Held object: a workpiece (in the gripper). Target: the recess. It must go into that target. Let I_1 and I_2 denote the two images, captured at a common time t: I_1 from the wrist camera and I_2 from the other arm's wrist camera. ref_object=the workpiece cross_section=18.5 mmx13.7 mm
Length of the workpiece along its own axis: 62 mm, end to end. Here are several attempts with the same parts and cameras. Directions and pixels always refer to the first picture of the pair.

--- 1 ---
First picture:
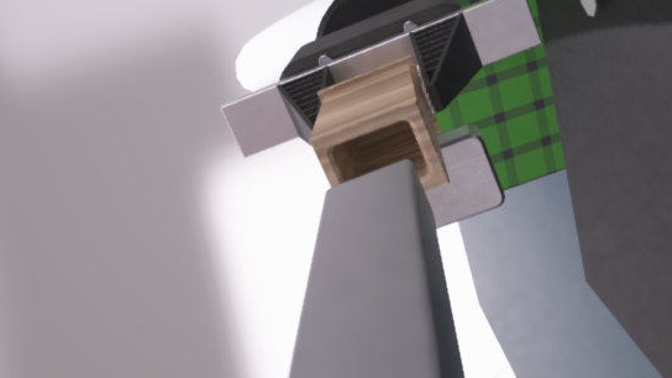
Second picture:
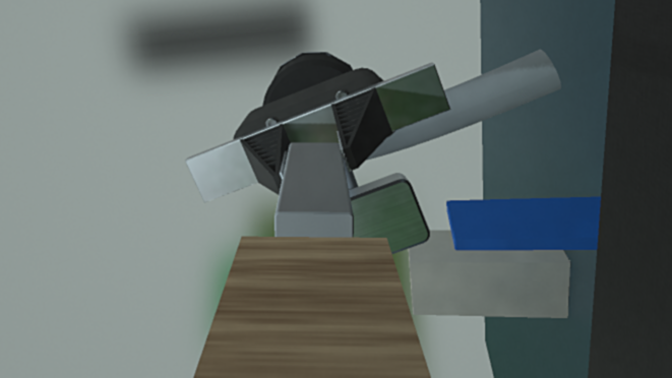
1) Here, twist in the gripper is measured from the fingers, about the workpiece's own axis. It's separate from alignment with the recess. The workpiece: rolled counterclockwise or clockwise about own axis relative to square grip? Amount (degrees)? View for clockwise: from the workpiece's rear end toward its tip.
Counterclockwise, 22°
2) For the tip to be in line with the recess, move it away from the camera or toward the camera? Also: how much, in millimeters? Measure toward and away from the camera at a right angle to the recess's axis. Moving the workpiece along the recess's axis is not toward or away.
Away, 0.4 mm
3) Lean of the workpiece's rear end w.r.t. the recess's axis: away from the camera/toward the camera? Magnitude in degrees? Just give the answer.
0°
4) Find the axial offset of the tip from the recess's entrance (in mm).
21.3 mm

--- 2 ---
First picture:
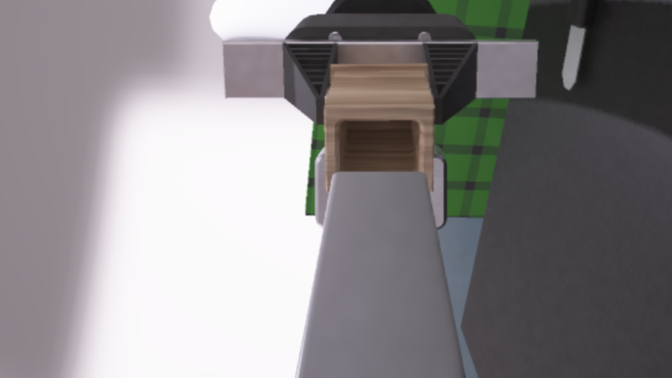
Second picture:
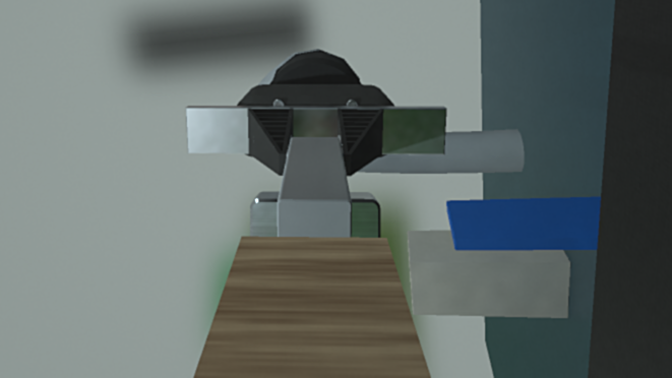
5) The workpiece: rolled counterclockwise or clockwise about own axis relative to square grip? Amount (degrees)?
0°
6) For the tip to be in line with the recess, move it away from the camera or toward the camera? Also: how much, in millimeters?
0.0 mm
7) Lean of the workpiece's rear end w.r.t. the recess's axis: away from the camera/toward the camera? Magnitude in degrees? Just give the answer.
0°
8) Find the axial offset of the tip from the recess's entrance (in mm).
27.8 mm

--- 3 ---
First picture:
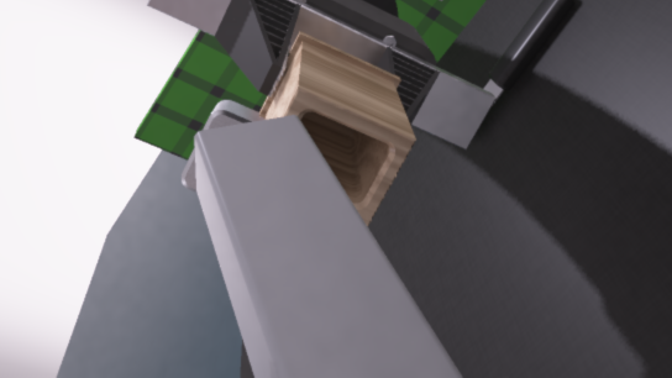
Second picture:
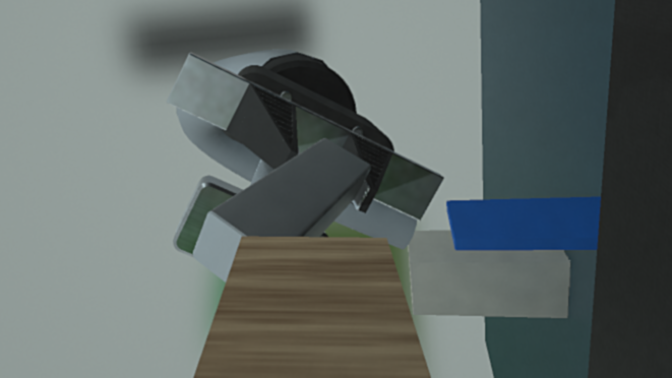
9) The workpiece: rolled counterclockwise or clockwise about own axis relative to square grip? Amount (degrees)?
Clockwise, 7°
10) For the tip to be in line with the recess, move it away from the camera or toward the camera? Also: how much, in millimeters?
Away, 5.6 mm
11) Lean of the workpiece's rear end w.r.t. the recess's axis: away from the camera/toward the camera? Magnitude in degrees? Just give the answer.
Away, 11°
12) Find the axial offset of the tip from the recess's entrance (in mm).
10.6 mm

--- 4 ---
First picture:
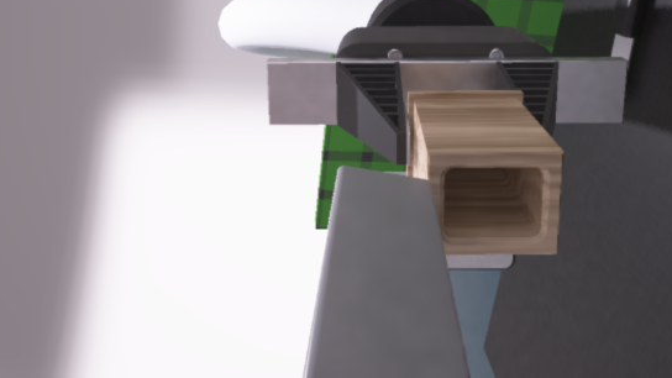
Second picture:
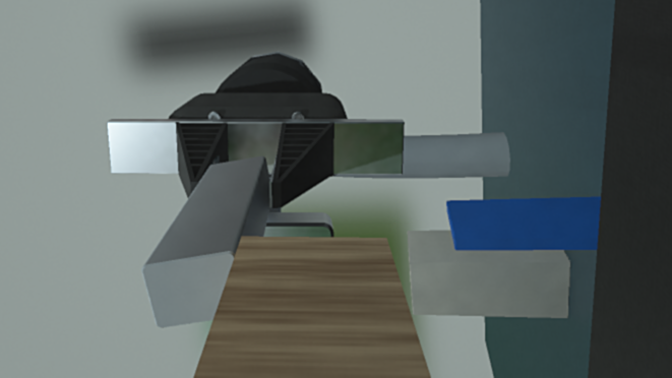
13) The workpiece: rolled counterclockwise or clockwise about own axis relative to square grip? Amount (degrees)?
Clockwise, 10°
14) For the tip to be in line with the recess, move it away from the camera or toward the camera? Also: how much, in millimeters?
Away, 6.0 mm
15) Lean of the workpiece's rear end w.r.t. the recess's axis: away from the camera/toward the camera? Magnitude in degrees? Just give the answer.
0°
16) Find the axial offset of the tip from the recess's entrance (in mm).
0.3 mm

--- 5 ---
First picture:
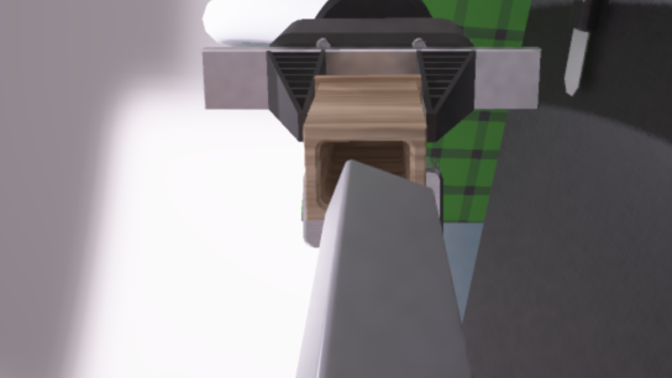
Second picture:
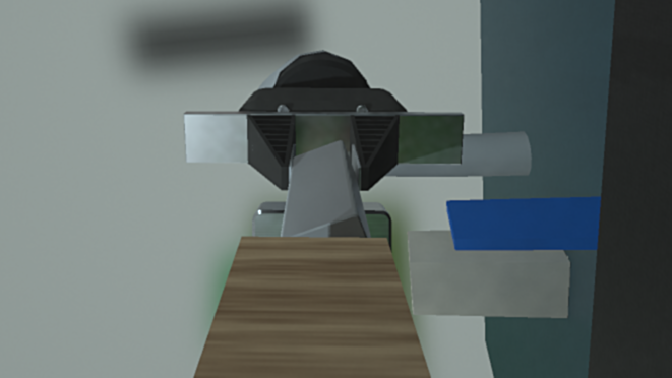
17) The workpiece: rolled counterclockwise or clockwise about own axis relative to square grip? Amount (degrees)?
Clockwise, 21°
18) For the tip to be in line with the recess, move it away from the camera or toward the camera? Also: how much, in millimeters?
Toward, 0.1 mm
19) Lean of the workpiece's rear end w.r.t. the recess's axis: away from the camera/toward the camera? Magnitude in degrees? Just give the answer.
0°
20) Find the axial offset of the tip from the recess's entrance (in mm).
13.0 mm
